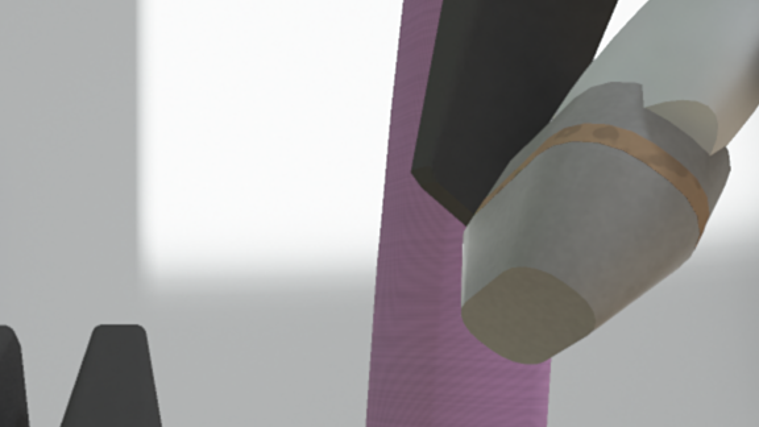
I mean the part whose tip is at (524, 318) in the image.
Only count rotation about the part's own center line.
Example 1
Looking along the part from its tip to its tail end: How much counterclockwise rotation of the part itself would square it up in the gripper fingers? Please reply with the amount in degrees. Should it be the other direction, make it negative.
-25
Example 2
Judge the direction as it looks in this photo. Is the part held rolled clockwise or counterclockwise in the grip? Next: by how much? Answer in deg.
25° counterclockwise
